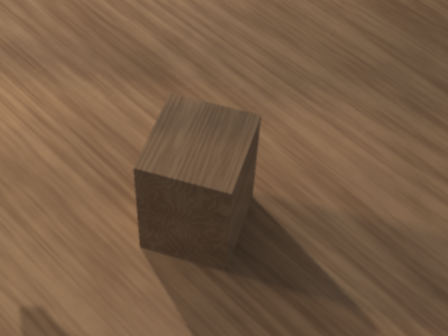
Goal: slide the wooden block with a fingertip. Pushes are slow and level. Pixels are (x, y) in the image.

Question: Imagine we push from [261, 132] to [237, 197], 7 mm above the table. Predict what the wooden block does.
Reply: It slides, and turns clockwise by about 15° (seen from above).

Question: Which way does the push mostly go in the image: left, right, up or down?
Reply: down
